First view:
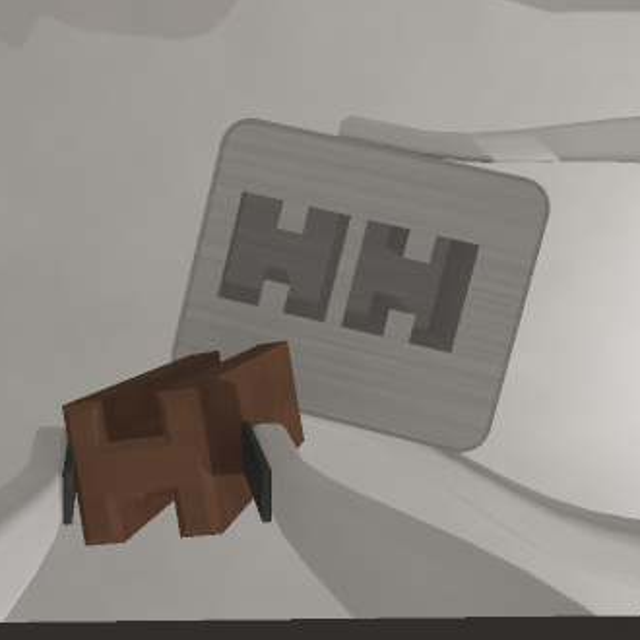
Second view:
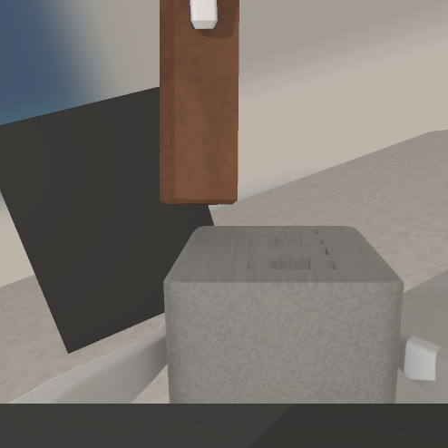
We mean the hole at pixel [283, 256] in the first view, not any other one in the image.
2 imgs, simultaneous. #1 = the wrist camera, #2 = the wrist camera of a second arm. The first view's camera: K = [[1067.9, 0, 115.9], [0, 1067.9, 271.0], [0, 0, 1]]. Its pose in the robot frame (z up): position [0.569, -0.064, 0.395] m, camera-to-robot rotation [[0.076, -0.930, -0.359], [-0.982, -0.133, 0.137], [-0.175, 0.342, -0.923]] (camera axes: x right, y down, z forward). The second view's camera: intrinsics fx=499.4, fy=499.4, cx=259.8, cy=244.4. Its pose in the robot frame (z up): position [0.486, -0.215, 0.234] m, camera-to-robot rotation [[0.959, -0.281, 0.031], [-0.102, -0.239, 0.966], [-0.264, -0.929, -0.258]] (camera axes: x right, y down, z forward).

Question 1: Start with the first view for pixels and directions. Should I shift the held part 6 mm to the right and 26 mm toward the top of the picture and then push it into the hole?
No. Tilt the held part's rear end 10° to the right and 3° toward the bottom of the picture, pivoting on its tip. Roll it 24° clockwise, as seen from its rear end. Then make that move, and push it straight in.
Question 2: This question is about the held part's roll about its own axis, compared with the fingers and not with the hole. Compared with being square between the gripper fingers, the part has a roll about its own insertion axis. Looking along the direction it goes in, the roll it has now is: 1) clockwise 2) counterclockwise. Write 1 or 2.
2
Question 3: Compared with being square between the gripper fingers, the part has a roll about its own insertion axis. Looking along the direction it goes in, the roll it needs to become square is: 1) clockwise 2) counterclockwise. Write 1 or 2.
1
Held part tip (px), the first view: (248,396)
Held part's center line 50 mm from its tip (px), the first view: (177,443)
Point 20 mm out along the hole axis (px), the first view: (283,264)
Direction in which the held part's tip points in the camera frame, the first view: [0.32, -0.03, 0.95]
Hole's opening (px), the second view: (284,236)
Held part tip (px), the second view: (197,204)
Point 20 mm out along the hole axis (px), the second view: (285,170)
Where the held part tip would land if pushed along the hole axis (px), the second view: (198,235)
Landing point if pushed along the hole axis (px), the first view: (249,386)
